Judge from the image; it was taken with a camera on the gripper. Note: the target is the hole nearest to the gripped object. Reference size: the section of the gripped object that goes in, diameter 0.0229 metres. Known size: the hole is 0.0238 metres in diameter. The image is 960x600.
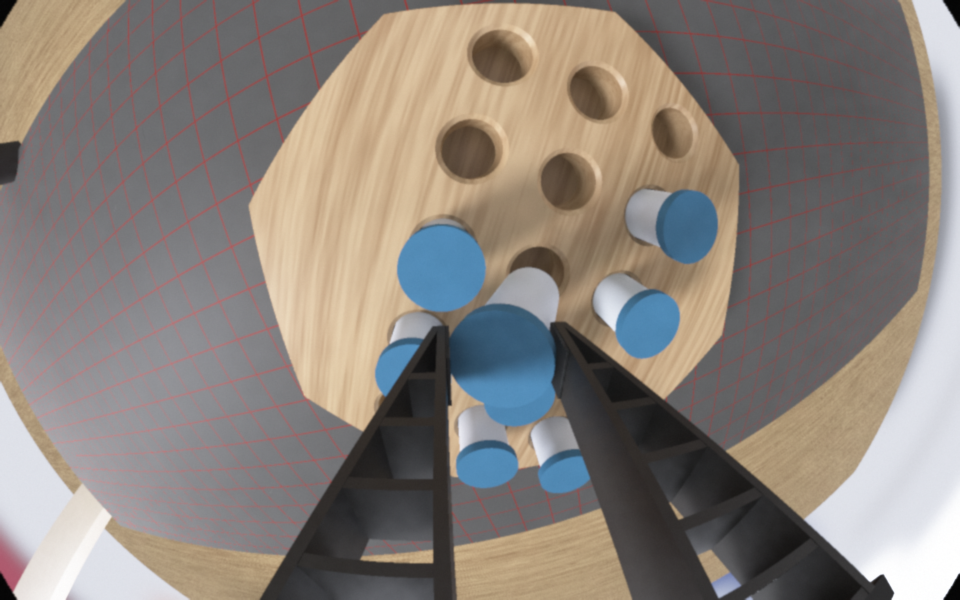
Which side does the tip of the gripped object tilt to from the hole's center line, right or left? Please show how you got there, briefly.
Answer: Tip at (529, 295)
50 mm back along its center line: (502, 355)
If it were straight, that would be at (572, 362)
The difference has a component of 67.7 px left
At about 3.77 px/mm, that's 67.7 / 3.77 = 18.0 mm
Its rear end leans asin(18.0 / 50) = 21° that way, so its tip points right
So: right
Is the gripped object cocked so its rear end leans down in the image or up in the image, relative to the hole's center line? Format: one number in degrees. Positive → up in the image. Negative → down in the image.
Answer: 1
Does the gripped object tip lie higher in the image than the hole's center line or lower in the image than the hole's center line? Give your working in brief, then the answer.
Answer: Tip at (529, 295), hole at (538, 275)
Gap along the axis ≈ 9.8 mm
Pushed straight in, it lands at (524, 287)
Its miss has a component of 11.4 px down in the image
Scale that way ≈ 2.31 px/mm
Offset = 11.4 / 2.31 = 4.9 mm
So: lower
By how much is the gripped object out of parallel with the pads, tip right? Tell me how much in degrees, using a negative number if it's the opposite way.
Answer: 21
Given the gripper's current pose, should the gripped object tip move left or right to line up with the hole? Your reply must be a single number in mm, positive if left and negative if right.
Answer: -5.8
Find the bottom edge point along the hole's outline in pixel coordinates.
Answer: (536, 302)
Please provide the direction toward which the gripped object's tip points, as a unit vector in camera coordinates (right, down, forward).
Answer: [0.27, -0.32, 0.91]
